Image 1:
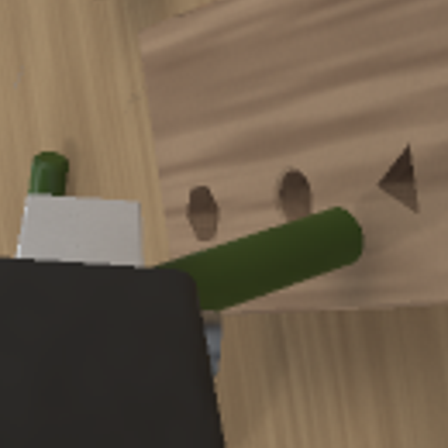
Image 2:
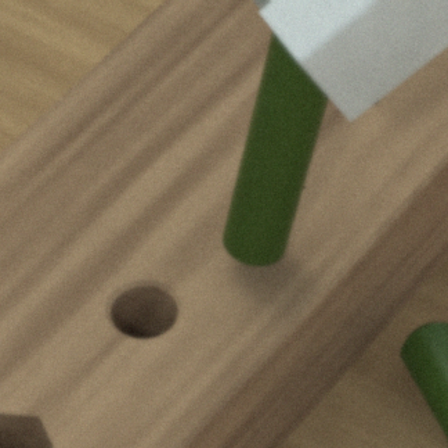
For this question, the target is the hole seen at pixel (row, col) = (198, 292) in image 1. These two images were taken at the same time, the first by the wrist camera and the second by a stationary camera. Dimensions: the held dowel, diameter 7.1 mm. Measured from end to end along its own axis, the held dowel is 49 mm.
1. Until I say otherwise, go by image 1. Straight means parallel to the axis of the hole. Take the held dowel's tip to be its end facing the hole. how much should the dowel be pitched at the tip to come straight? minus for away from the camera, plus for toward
+6.3°
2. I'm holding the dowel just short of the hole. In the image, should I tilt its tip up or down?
Down
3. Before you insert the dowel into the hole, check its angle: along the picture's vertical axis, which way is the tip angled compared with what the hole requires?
Up
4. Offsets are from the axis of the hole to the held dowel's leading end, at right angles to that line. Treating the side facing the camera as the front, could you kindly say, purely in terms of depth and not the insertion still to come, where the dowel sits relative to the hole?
In front of it
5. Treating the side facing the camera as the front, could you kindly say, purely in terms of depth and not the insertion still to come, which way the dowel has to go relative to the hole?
Toward the back
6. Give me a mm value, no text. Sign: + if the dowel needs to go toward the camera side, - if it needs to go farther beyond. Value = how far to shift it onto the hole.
-13
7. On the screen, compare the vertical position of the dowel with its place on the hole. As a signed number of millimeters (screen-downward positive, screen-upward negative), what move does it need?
-5 mm
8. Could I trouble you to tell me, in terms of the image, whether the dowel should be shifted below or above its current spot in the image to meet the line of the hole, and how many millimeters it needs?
Above, 5 mm
